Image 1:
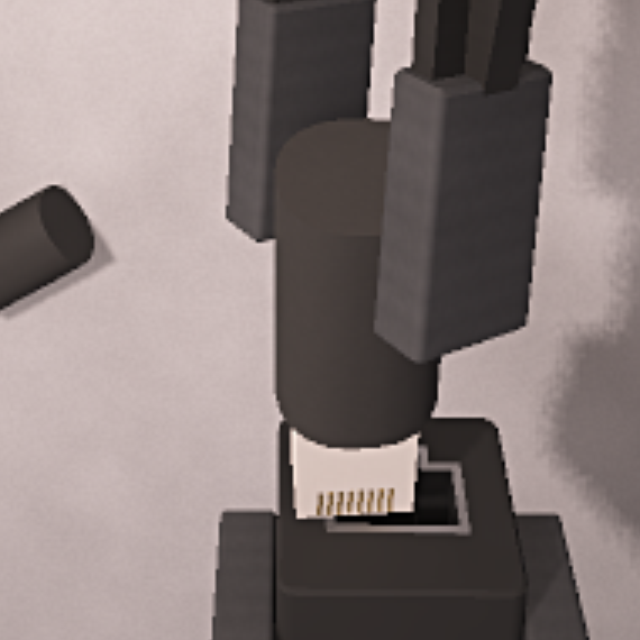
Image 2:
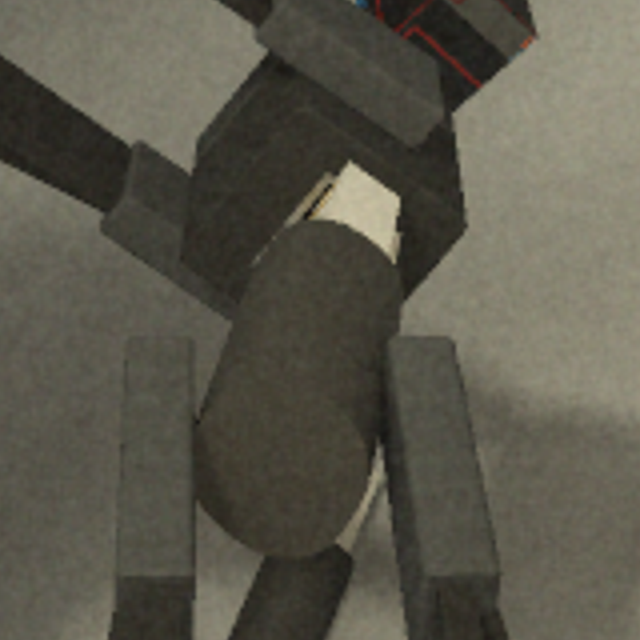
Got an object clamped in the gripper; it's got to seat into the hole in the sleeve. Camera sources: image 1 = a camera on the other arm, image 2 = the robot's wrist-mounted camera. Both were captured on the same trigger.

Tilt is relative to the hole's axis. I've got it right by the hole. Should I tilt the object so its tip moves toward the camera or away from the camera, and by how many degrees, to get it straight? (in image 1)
Tip toward the camera, 11°
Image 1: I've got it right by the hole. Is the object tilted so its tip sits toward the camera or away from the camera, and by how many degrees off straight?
Tip away from the camera, 11°
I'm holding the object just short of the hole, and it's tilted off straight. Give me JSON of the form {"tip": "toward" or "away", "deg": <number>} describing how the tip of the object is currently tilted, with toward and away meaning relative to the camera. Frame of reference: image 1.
{"tip": "away", "deg": 11}
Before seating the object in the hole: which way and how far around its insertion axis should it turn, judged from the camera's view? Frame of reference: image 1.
clockwise 4°
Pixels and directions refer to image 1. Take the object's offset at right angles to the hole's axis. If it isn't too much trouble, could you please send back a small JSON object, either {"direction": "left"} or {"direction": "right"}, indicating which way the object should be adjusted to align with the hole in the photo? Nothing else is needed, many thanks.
{"direction": "right"}
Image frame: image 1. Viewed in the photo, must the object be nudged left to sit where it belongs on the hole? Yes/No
No
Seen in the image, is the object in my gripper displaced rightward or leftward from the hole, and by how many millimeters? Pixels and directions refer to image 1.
Leftward, 4 mm
